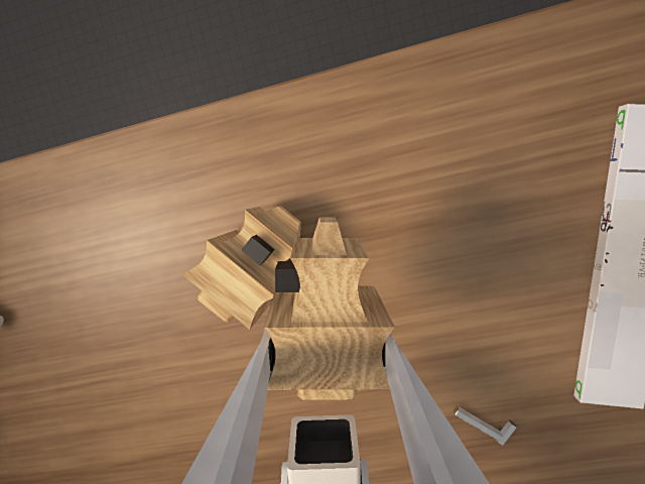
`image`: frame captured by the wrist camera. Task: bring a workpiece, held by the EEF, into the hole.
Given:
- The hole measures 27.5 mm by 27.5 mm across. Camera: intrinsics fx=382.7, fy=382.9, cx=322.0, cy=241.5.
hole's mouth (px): [323, 440]
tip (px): [326, 383]
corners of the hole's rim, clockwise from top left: [297, 420], [349, 418], [353, 462], [293, 464]
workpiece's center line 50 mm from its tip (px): [327, 285]
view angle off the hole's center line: 46°
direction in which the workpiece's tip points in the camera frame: [-0.01, 0.98, 0.19]
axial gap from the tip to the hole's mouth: 28.5 mm
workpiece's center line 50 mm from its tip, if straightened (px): [322, 288]
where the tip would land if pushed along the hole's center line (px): [328, 431]
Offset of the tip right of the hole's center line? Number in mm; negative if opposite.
2.6
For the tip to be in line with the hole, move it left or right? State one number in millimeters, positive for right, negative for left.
-2.6
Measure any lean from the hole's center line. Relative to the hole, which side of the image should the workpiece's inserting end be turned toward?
Right
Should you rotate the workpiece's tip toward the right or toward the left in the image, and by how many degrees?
Toward the right, 3°
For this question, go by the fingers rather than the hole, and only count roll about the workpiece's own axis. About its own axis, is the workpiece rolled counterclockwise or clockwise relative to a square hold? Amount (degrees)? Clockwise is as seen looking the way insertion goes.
counterclockwise, 1°
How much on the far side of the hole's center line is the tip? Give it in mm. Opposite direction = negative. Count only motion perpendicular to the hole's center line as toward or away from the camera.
5.3
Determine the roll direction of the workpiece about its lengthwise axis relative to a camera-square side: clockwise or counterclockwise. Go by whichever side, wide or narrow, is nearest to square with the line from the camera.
counterclockwise
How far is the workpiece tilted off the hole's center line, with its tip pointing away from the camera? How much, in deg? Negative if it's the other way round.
-5
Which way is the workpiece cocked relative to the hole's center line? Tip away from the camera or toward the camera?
toward
